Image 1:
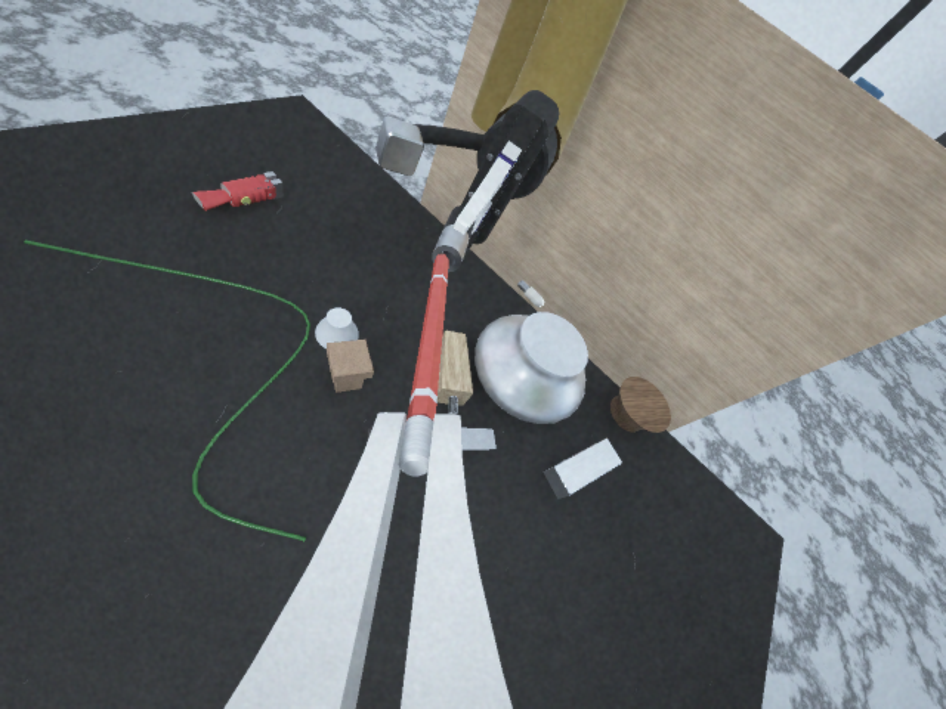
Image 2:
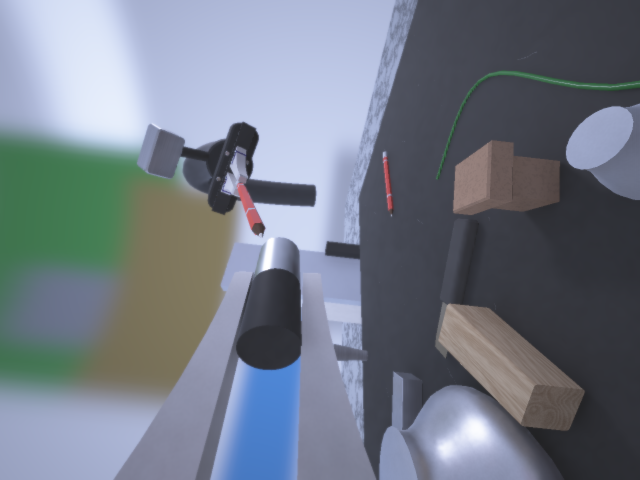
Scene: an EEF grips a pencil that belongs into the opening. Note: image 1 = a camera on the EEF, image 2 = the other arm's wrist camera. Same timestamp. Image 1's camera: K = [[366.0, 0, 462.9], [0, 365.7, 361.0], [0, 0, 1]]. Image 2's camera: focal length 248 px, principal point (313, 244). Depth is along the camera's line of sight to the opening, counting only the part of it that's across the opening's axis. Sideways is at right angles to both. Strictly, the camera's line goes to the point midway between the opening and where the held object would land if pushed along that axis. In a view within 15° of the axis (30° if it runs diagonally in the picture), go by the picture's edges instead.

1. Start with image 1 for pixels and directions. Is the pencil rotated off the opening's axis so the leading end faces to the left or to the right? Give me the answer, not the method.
Left
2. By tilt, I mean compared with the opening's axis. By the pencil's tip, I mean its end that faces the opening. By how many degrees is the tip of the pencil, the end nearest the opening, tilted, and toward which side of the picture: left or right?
5° to the left
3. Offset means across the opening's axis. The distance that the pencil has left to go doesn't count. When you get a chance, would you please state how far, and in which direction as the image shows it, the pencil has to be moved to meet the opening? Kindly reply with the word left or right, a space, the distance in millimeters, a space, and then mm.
right 3.6 mm
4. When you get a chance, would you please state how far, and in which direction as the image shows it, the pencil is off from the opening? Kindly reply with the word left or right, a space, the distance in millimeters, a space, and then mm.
left 3.6 mm
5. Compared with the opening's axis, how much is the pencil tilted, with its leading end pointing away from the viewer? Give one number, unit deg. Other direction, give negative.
15
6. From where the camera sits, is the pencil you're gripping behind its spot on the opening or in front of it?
In front
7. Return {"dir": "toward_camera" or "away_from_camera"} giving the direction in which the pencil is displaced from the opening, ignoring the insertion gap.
{"dir": "toward_camera"}
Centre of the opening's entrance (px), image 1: (446, 259)
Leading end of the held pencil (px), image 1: (442, 252)
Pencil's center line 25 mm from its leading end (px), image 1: (440, 269)
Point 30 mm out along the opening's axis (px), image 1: (435, 288)
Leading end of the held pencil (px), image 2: (262, 237)
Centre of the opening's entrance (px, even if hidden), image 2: (279, 254)
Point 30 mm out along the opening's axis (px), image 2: (282, 228)
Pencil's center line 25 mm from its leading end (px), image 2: (255, 221)
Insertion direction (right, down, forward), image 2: [0.06, 0.47, -0.88]
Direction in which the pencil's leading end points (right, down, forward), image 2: [0.33, 0.39, -0.86]
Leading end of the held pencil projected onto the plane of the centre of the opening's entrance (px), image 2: (259, 246)
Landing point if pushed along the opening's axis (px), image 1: (446, 244)
